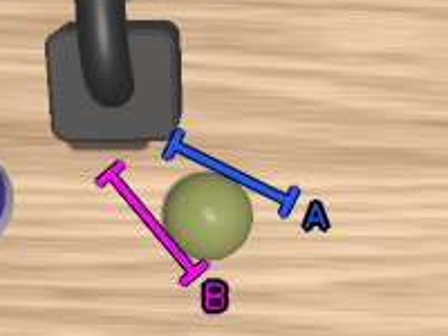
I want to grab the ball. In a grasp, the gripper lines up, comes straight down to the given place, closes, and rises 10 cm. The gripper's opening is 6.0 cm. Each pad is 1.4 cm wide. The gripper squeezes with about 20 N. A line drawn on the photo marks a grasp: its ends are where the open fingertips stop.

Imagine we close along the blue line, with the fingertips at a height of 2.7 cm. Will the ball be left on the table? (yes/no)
yes
